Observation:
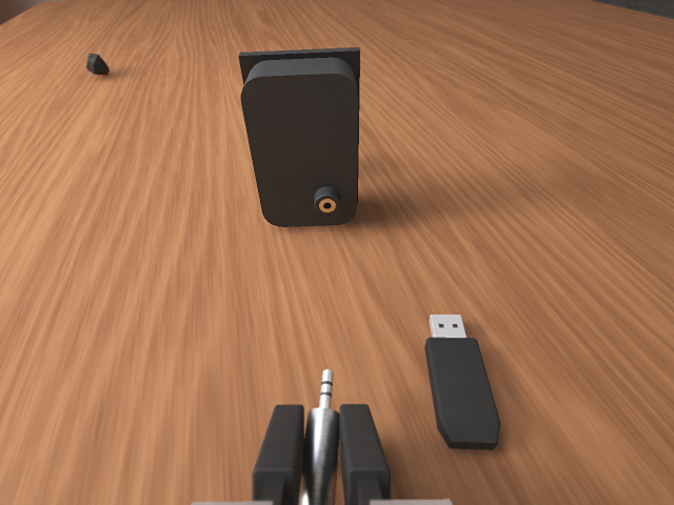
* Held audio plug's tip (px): [328, 371]
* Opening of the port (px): [327, 205]
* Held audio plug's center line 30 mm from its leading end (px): [318, 474]
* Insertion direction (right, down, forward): [-0.01, -0.67, 0.74]
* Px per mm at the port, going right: 2.0
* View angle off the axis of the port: 35°
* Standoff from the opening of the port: 87.7 mm
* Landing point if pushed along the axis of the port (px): [326, 211]

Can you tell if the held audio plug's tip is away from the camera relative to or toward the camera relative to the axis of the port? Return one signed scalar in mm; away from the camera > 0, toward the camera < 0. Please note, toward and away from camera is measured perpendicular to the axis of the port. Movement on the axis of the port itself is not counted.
3.3

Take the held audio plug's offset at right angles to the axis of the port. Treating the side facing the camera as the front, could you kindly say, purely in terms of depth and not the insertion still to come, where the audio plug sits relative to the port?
Behind it

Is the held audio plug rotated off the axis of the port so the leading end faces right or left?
Right

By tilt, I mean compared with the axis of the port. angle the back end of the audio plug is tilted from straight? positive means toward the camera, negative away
-4°

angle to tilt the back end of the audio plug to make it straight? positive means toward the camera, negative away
+4°
